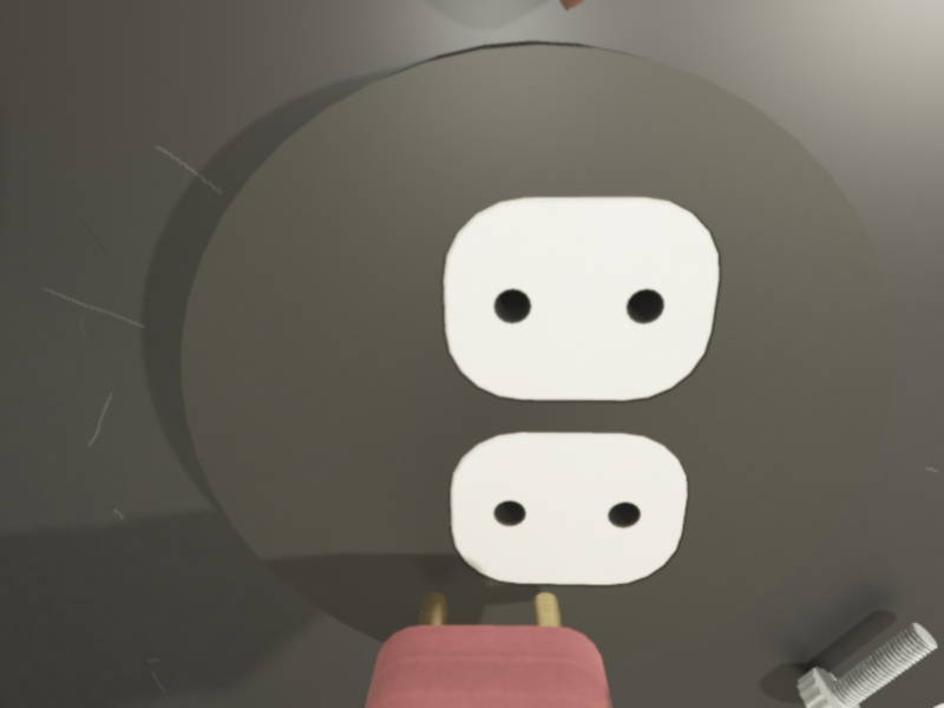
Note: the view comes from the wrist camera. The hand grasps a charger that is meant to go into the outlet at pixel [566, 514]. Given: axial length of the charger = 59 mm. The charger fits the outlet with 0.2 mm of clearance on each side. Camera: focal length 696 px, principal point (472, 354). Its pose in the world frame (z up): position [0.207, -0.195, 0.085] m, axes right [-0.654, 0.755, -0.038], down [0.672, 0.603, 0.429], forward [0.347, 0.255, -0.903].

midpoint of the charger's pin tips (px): (490, 602)
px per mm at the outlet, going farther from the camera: 4.8
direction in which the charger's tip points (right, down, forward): [0.03, -0.24, 0.97]
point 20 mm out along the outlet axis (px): (579, 604)
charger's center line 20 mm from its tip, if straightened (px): (488, 704)
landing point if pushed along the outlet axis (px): (490, 586)

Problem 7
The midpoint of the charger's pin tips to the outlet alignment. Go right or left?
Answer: right

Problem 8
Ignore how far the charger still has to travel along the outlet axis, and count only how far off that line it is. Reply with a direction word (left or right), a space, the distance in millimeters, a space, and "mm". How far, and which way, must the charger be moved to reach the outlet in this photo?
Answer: right 13.7 mm

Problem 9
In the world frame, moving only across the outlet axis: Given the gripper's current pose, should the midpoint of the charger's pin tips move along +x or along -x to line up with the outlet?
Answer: -x

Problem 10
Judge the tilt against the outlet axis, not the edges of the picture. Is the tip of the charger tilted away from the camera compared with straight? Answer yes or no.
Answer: yes

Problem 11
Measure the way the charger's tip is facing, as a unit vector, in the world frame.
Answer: [0.15, 0.13, -0.98]

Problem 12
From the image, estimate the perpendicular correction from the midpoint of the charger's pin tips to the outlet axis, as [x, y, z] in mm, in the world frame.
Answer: [-20.6, -1.2, 0.0]

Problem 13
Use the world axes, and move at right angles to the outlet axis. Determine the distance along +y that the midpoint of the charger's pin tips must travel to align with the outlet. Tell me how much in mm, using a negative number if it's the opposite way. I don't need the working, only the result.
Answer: -1.2

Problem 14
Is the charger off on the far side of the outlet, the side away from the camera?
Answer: Yes

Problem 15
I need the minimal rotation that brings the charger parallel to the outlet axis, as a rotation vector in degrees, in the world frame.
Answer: [-7, 9, 0]
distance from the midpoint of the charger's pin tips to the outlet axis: 20.7 mm
